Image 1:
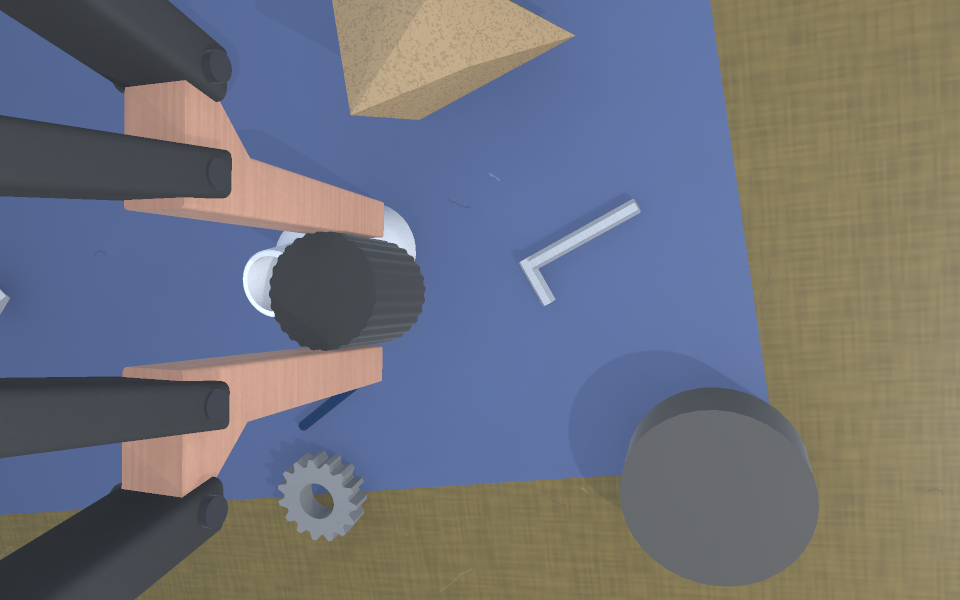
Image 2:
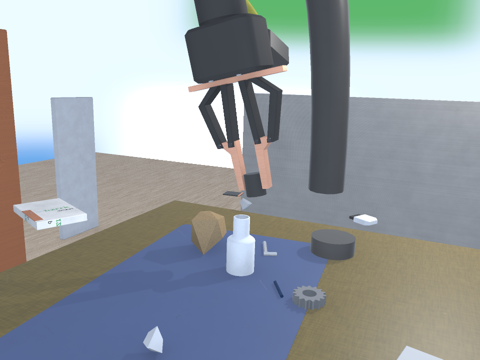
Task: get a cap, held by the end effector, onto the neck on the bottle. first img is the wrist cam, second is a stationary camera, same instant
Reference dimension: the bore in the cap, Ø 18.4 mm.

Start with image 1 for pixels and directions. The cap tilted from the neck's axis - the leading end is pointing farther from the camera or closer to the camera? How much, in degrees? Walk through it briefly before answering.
Leading end at (377, 291)
20 mm back along its center line: (334, 291)
If it were straight, that would be at (334, 312)
The difference has a component of 7.0 px closer to the camera
At about 4.49 px/mm, that's 7.0 / 4.49 = 1.6 mm
Its rear end leans asin(1.6 / 20) = 5° that way, so its leading end points farther from the camera
Final answer: Farther, 5 degrees
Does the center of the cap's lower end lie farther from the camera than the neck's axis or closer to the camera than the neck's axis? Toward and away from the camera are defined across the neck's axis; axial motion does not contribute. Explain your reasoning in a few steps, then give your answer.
Image 1: leading end at (377, 291), neck at (271, 284)
Image 2: leading end at (256, 195), neck at (241, 216)
Let g be the gap along the axis, d the offset away from image 1's camera, and s the offset downward in image 1
s ≈ 10.9 mm
In image 1 it looks -20.4 mm out along the axis: 0.56 g + 0.82 d - 0.04 s = -20.4
In image 2 it looks 24.7 mm out along the axis: 0.95 g - 0.3 d - 0.05 s = 24.7
Solving: g = 15.5 mm, d = -35.0 mm
Final answer: Closer
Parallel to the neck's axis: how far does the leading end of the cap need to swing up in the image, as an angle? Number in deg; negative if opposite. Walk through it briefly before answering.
Leading end at (377, 291)
20 mm back along its center line: (334, 291)
If it were straight, that would be at (334, 312)
The difference has a component of 19.7 px up in the image
At about 5.15 px/mm, that's 19.7 / 5.15 = 3.8 mm
Its rear end leans asin(3.8 / 20) = 11° that way, so its leading end points down in the image
Final answer: 11
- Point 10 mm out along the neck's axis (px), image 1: (249, 292)
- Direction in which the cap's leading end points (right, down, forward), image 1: [0.29, -0.01, 0.96]
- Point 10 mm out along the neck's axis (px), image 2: (242, 207)
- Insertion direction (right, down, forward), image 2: [-0.03, 0.98, 0.22]
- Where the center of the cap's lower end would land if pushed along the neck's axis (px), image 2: (256, 208)
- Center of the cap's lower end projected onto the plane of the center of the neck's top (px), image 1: (404, 278)
